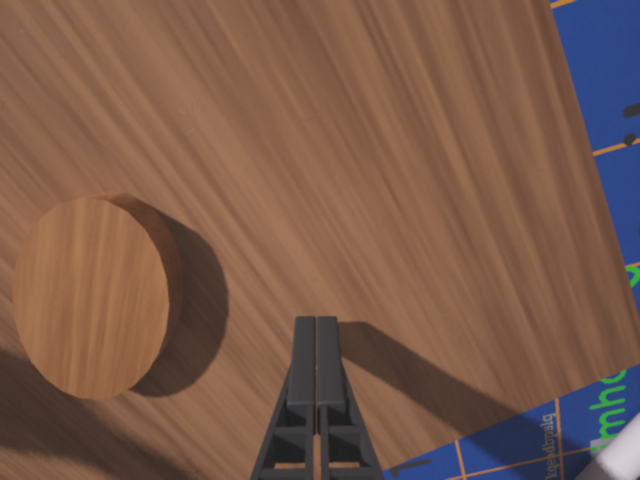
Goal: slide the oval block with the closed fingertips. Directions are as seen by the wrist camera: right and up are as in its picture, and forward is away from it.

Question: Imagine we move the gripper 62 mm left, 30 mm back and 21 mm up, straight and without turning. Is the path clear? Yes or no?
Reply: Yes

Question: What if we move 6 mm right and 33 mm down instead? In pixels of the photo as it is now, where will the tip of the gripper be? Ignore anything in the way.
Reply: [330, 408]
